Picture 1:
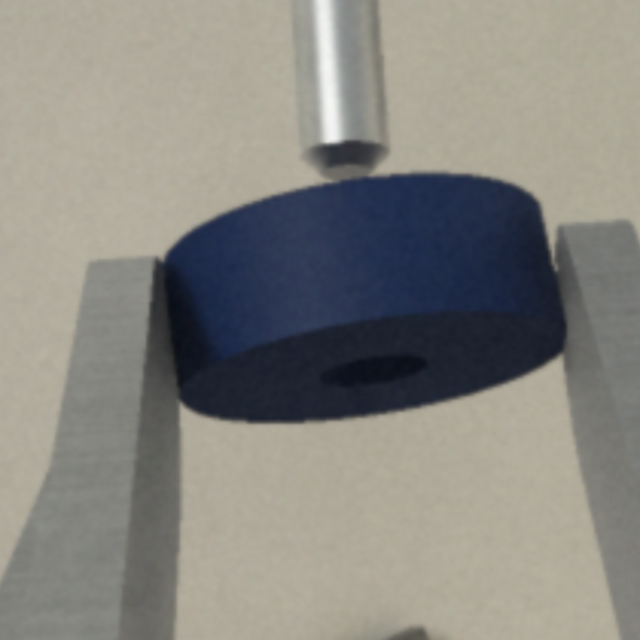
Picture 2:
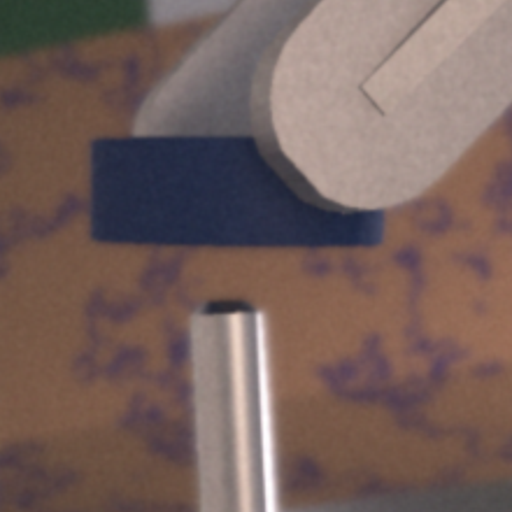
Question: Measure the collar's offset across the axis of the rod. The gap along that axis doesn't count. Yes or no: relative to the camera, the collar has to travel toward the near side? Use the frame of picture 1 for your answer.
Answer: No

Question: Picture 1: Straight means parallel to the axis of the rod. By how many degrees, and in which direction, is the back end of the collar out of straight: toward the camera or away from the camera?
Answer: 2°, toward the camera

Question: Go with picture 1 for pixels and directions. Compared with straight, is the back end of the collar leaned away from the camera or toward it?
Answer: Toward the camera

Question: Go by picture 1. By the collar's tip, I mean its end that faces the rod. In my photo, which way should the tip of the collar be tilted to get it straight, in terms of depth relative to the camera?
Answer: Toward the camera

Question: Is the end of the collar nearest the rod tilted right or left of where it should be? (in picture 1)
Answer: left

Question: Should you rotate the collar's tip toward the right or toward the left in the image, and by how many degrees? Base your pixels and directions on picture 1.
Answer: Toward the right, 6°

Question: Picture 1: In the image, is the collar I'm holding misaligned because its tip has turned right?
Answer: No
